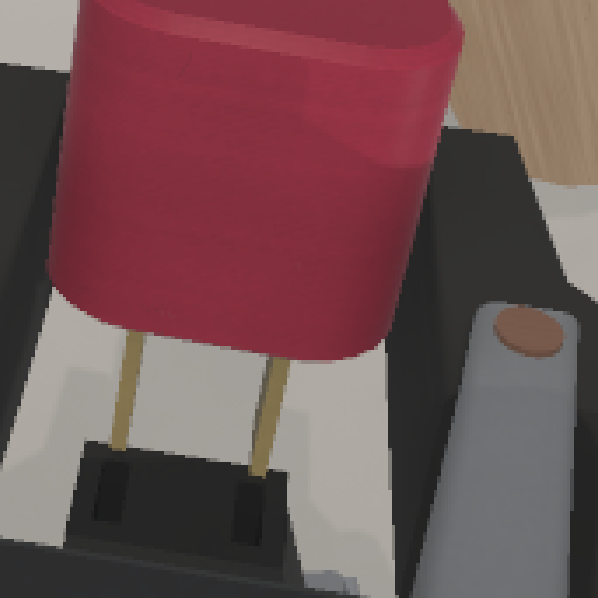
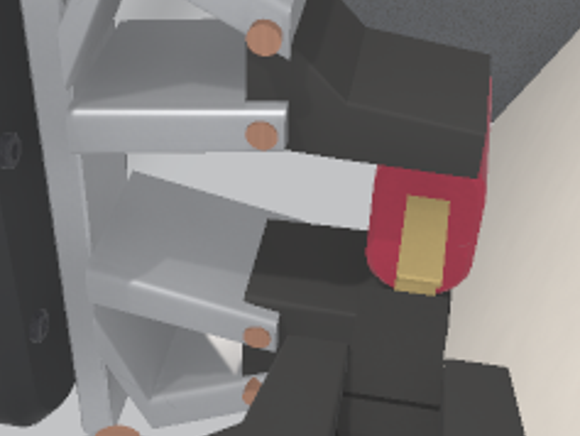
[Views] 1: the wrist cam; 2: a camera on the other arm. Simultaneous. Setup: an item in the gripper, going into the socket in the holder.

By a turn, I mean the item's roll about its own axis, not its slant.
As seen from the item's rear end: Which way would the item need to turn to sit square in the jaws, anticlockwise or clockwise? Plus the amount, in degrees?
0°

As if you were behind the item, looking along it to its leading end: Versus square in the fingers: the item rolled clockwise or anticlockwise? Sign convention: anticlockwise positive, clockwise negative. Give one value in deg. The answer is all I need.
0

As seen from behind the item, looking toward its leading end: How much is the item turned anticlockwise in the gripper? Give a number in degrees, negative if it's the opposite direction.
0
